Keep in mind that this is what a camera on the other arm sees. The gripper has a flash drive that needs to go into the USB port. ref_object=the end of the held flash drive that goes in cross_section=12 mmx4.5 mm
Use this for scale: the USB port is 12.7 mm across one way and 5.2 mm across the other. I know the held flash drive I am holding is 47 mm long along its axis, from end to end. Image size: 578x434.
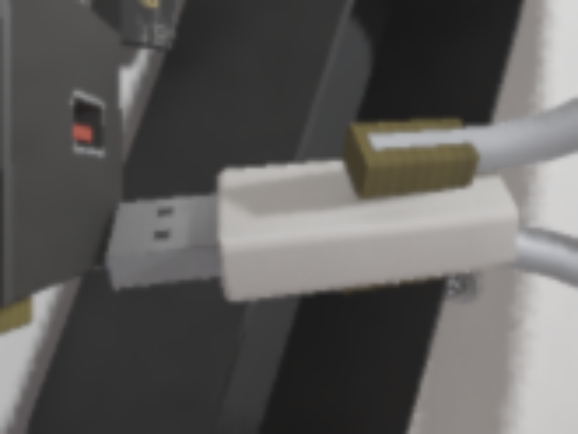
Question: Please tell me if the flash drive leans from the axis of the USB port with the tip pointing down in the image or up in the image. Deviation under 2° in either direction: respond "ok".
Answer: down
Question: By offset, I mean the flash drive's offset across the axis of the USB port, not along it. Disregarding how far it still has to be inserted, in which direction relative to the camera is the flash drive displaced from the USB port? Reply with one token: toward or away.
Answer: away
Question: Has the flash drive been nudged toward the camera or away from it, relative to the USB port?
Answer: Away from it
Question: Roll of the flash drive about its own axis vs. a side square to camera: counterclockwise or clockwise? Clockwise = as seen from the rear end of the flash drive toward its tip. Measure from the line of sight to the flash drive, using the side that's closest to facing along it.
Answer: counterclockwise
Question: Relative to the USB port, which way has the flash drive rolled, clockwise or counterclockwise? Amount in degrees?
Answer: counterclockwise, 29°
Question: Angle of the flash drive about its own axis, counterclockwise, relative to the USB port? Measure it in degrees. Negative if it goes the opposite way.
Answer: 29
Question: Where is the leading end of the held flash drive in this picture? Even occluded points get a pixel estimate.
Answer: [115, 244]
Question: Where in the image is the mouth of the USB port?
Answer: [89, 124]
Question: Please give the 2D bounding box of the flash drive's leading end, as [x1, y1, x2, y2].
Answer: [104, 202, 125, 289]
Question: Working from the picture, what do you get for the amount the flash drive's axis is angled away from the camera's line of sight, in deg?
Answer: 79°
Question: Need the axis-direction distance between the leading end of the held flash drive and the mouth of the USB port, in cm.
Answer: 0.12 cm
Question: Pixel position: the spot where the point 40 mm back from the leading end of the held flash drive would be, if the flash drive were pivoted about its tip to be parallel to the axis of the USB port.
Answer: [450, 241]
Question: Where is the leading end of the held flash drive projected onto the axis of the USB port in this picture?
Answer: [101, 125]
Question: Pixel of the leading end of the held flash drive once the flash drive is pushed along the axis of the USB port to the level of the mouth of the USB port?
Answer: [103, 244]
